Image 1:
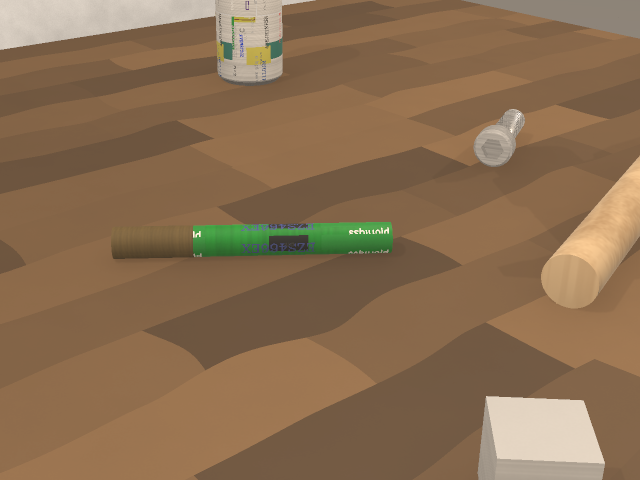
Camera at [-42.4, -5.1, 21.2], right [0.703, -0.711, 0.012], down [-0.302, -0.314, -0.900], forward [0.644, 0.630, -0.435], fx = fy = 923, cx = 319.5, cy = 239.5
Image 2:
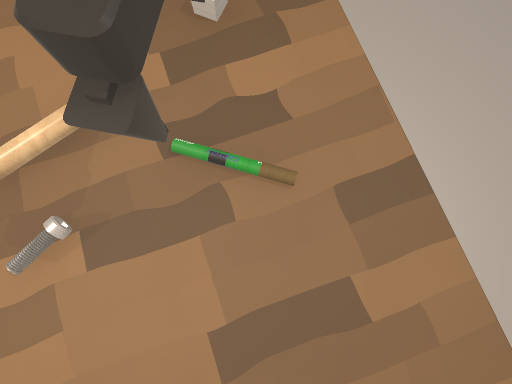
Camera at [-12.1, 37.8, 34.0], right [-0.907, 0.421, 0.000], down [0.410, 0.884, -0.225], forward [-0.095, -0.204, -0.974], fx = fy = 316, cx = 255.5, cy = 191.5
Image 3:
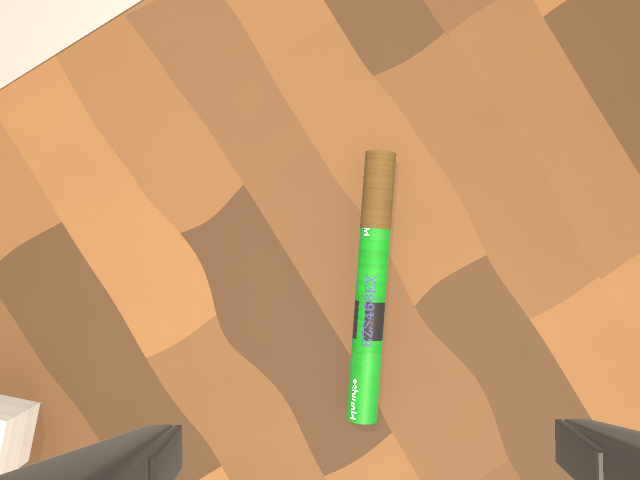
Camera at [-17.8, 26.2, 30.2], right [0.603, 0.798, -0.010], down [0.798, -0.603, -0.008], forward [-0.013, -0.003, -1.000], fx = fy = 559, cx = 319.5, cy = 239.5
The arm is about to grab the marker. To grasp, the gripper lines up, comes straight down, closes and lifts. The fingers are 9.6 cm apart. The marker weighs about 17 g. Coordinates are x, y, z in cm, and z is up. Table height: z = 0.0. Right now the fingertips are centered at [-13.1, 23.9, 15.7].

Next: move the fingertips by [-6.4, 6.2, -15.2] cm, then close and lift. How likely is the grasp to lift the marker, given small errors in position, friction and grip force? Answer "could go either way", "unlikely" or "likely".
likely

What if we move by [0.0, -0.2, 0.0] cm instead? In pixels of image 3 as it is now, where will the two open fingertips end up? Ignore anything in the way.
[175, 451] and [547, 446]

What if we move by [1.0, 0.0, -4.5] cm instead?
[233, 420] and [516, 416]

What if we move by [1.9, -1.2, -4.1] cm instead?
[220, 468] and [510, 464]

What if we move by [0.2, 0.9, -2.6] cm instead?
[231, 402] and [546, 397]
